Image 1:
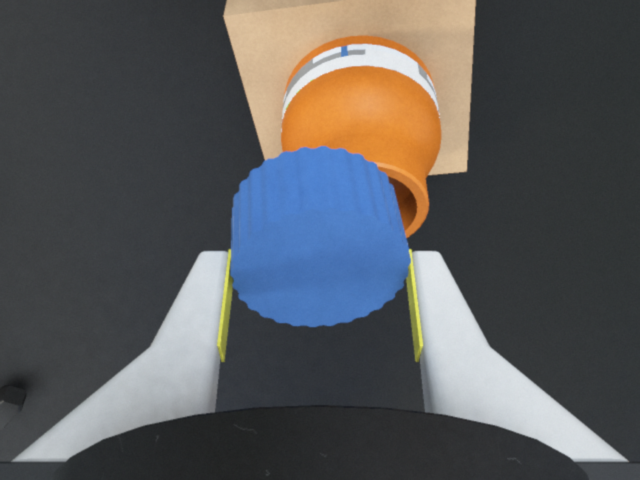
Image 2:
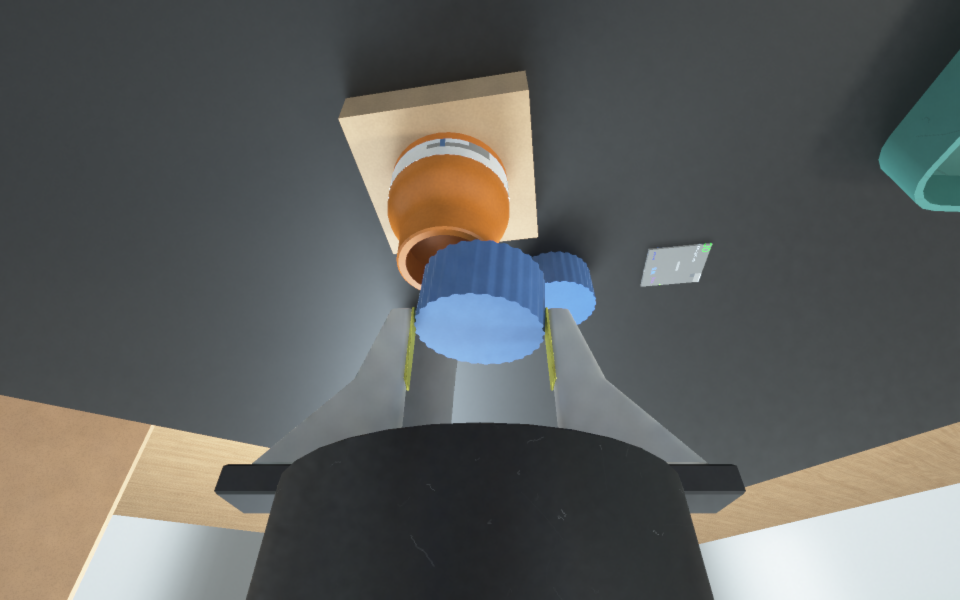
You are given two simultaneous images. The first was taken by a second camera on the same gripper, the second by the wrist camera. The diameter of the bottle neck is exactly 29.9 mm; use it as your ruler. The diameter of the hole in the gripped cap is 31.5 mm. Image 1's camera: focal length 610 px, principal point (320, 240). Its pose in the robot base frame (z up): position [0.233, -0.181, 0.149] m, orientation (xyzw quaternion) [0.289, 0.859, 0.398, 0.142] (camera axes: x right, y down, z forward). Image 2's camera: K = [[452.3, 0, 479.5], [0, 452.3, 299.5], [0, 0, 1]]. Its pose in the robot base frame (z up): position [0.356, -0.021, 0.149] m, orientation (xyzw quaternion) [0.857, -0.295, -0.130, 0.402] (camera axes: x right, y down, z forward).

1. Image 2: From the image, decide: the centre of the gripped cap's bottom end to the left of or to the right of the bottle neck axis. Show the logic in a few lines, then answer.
Leading end at (483, 281), bottle neck at (446, 265)
Gap along the axis ≈ 3.6 mm
Pushed straight on, it lands at (483, 273)
Its miss has a component of 37.3 px right
Scale that way ≈ 3.28 px/mm
Offset = 37.3 / 3.28 = 11.4 mm
So: right
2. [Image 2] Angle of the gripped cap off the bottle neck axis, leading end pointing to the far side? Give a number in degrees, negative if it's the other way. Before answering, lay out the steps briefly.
If it were straight, the gripped cap would be seen about 48° from end-on
It's seen about 51° from end-on
Its back end leans 51 - 48 = 3° to the far side, so its leading end points to the near side
So: -3
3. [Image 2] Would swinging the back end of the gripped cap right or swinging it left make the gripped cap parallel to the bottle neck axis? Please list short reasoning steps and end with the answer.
Leading end at (483, 281)
10 mm back along its center line: (481, 308)
If it were straight, that would be at (484, 307)
The difference has a component of 3.3 px left
At about 3.45 px/mm, that's 3.3 / 3.45 = 1.0 mm
Its back end leans asin(1.0 / 10) = 6° that way, so its leading end points right
So: right
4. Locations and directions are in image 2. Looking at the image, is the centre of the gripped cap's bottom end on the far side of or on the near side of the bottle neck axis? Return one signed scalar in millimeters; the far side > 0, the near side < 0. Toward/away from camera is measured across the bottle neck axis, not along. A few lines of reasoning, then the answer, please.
Image 2: leading end at (483, 281), bottle neck at (446, 265)
Image 1: leading end at (314, 211), bottle neck at (363, 211)
Let g be the gap along the axis, d the offset away from image 2's camera, and s the offset to the right in image 2
s ≈ 11.4 mm
In image 2 it looks 4.3 mm out along the axis: 0.72 g + 0.7 d - 0.04 s = 4.3
In image 1 it looks -0.4 mm out along the axis: 0.74 g - 0.67 d - 0.08 s = -0.4
Solving: g = 3.5 mm, d = 3.1 mm
So: 3.1
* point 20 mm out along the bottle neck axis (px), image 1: (366, 281)
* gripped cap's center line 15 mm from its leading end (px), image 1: (320, 261)
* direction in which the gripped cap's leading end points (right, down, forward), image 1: [-0.08, -0.72, 0.69]
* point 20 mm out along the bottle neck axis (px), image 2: (444, 317)
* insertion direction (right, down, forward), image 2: [-0.01, -0.77, 0.64]
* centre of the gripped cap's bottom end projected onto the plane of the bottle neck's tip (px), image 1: (314, 200)
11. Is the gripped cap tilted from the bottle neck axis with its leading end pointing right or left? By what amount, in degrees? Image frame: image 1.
left, 6°
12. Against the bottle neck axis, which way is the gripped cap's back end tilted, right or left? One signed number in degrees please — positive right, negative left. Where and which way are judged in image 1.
6
